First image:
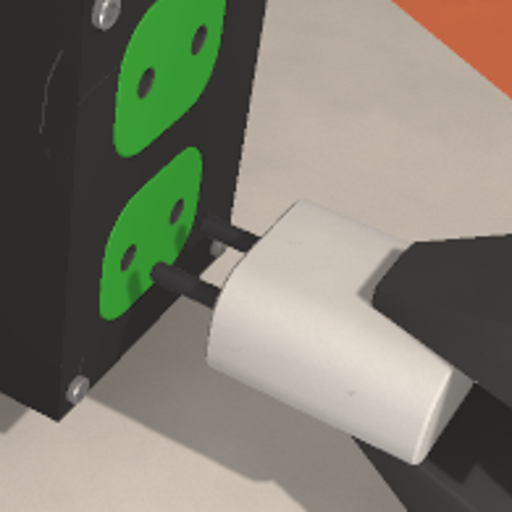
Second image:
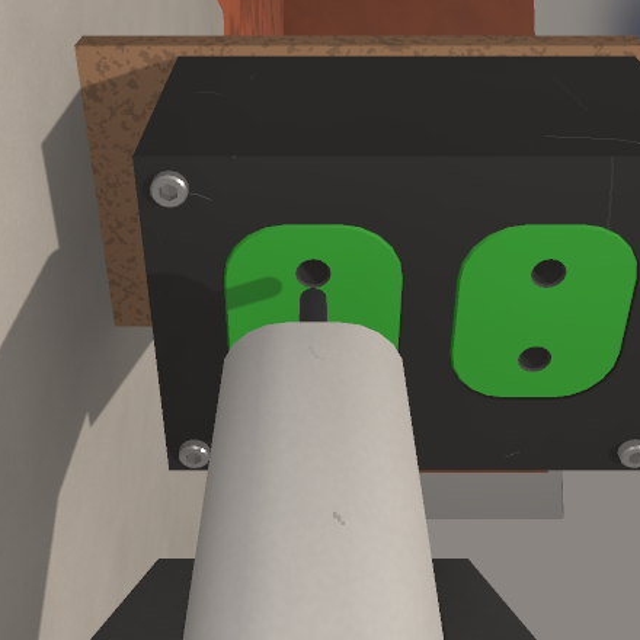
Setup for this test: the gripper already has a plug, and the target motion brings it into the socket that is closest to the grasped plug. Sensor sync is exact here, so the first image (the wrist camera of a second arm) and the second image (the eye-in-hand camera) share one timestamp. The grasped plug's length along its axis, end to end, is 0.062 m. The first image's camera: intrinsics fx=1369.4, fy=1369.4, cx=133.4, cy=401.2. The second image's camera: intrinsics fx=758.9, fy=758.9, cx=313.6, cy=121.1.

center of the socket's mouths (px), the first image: (153, 234)
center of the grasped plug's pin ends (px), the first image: (179, 246)
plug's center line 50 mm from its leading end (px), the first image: (404, 348)
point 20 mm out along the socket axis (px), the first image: (238, 273)
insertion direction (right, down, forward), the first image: [-0.85, -0.42, 0.32]
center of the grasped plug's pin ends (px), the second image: (313, 342)
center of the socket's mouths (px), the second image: (313, 317)
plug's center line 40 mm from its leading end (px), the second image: (313, 572)
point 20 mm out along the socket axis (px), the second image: (313, 405)
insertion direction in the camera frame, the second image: [0.00, -0.43, 0.90]
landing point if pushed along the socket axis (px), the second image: (313, 317)
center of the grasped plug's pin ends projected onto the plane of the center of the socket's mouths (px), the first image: (153, 234)
